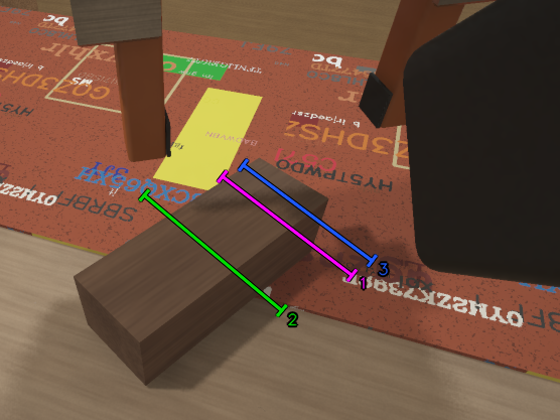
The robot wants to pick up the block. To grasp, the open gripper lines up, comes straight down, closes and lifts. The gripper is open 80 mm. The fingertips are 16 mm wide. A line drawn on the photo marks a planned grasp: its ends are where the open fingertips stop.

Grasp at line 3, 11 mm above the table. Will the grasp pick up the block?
No.
